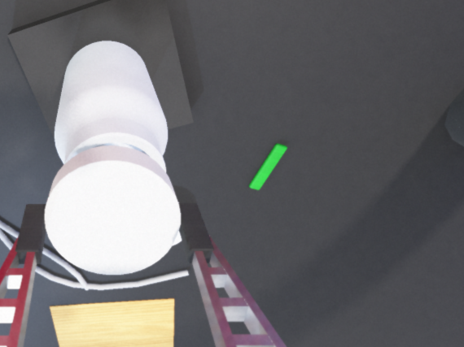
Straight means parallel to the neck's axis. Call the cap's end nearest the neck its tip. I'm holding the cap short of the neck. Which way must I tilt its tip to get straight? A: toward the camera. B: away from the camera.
A
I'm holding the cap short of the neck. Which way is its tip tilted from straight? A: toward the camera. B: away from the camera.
B
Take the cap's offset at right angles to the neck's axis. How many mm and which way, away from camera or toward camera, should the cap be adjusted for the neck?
1.5 mm toward the camera.
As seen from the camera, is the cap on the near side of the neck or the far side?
far
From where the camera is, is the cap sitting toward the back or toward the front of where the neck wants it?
back
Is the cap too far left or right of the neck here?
left
